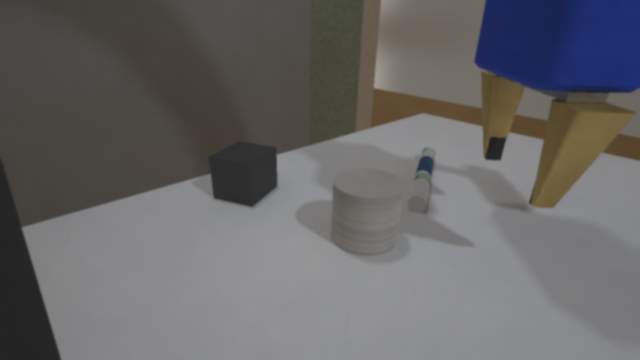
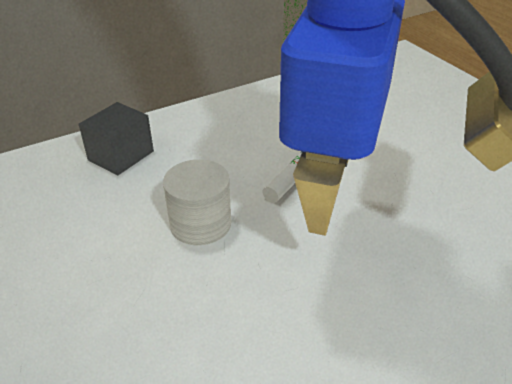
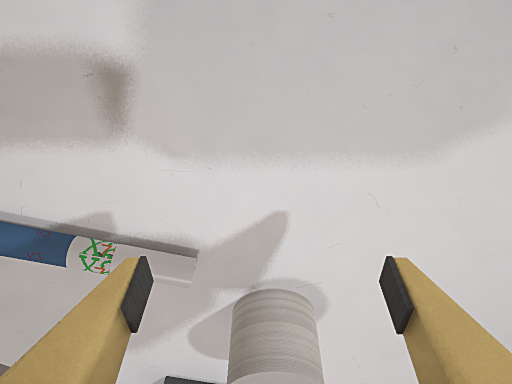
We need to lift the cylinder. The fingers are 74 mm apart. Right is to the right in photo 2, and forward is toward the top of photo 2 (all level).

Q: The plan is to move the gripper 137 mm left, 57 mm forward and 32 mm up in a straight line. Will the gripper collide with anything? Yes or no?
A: No
